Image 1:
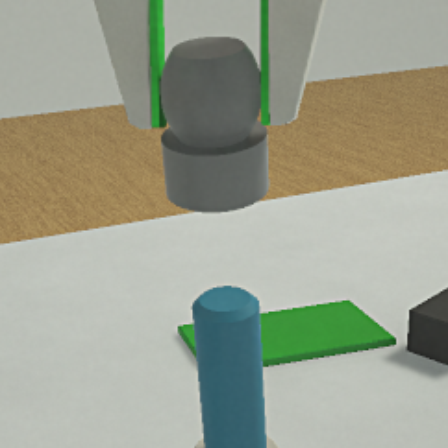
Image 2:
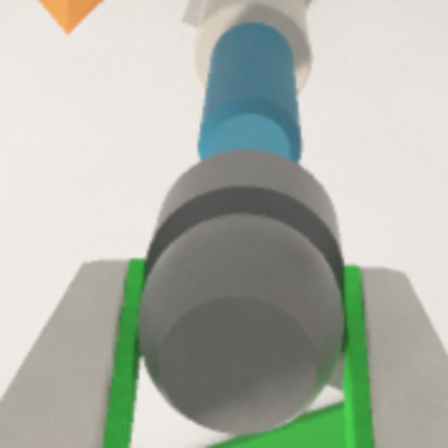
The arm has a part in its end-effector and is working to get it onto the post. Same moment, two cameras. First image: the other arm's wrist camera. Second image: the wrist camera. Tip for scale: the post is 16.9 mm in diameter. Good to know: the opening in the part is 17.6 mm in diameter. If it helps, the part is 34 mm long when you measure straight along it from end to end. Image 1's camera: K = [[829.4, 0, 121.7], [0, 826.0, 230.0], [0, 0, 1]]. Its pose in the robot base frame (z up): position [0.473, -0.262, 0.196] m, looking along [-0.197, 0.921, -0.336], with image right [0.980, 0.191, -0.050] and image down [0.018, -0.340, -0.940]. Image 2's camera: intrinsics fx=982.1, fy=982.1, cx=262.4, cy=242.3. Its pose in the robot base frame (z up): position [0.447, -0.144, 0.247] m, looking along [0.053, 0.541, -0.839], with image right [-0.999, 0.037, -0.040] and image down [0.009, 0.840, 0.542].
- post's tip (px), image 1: [224, 298]
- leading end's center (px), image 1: [217, 189]
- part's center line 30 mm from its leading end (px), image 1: [209, 66]
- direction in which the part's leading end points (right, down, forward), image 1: [0.11, 0.87, 0.48]
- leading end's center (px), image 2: [247, 235]
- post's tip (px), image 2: [249, 152]
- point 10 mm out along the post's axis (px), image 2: [249, 177]
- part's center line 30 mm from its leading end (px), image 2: [239, 347]
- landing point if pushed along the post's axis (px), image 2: [250, 150]
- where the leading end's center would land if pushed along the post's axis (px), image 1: [224, 298]

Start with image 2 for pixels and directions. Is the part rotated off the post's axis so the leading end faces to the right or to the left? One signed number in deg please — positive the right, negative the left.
1

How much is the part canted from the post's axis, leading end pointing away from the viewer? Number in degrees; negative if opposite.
4

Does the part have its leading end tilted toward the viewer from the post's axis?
no

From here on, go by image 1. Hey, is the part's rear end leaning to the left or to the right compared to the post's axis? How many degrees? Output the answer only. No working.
0°
